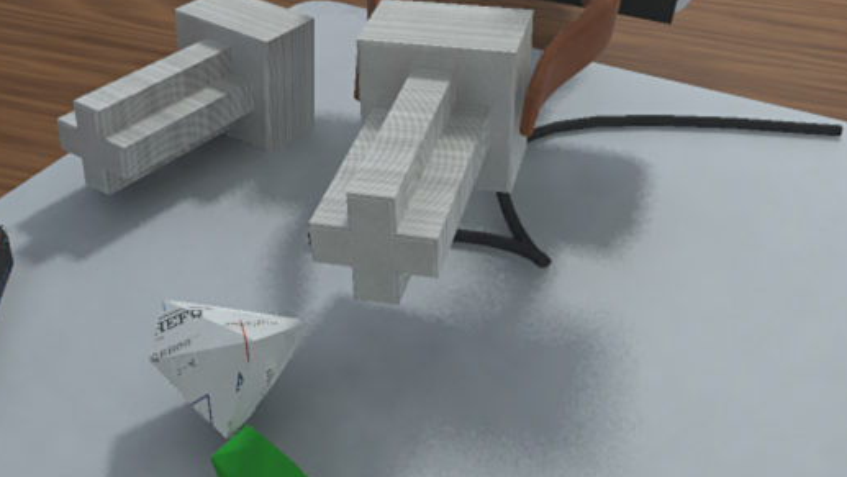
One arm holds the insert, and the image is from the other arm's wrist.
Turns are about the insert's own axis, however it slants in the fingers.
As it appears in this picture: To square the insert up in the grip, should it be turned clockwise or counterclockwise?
Clockwise
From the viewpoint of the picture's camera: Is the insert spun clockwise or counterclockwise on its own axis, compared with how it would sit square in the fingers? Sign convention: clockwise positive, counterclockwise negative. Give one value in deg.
-7
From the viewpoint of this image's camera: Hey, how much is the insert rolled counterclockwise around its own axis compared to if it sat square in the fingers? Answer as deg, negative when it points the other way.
7
